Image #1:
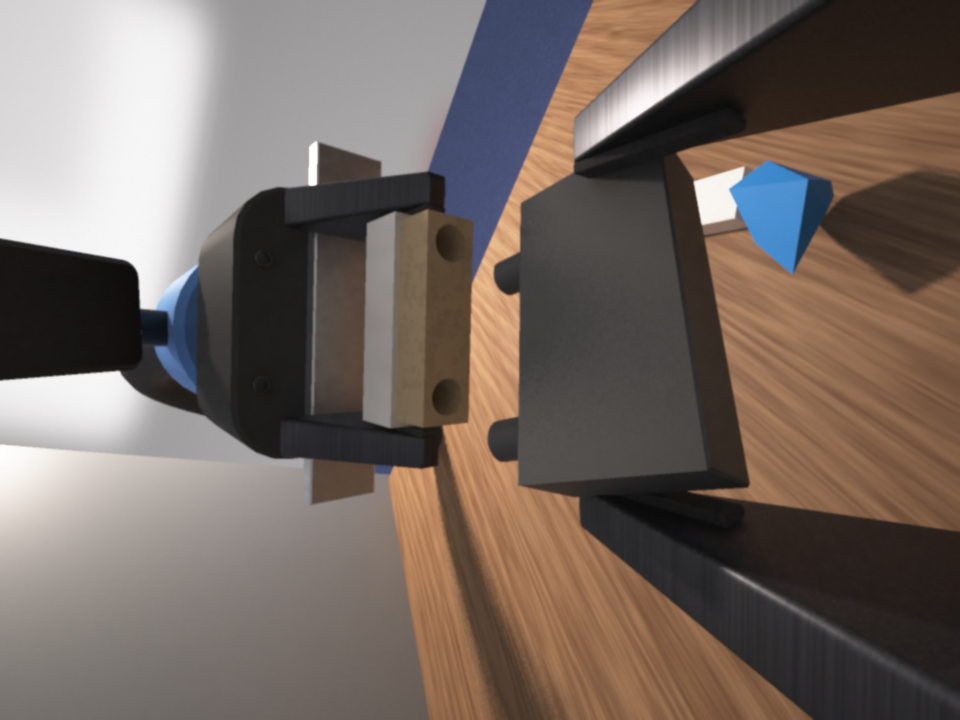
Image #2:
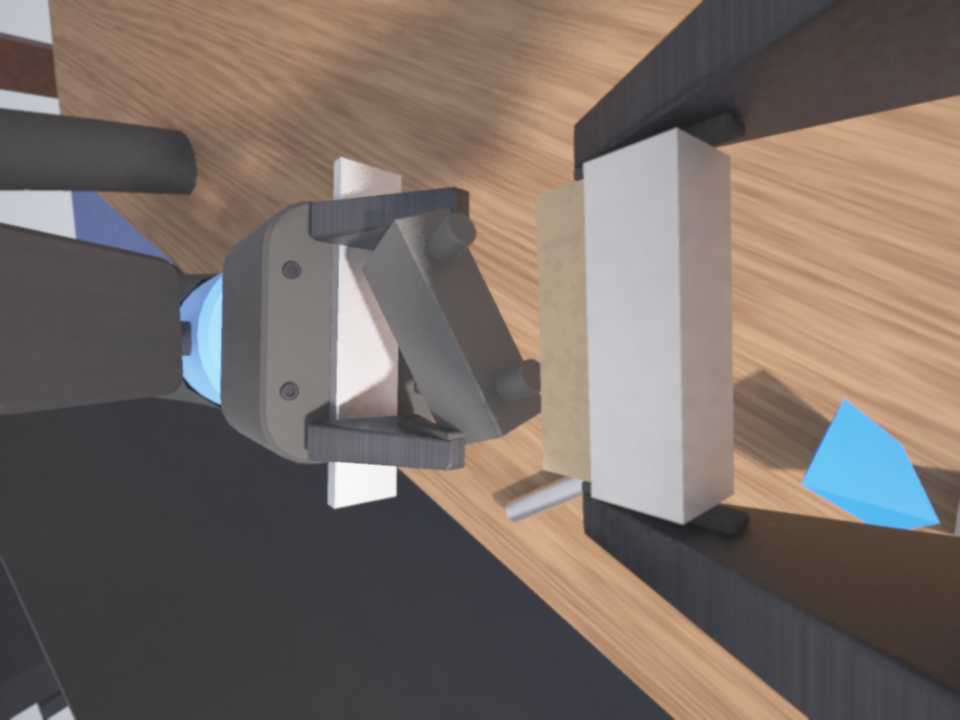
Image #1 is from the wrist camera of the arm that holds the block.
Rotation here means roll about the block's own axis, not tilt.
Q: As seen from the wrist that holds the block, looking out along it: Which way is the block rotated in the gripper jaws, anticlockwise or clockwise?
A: Clockwise
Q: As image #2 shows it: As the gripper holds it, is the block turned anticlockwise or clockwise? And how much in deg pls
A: 23 degrees anticlockwise
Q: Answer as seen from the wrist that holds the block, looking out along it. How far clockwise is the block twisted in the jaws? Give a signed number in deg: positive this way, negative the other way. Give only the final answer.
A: 23
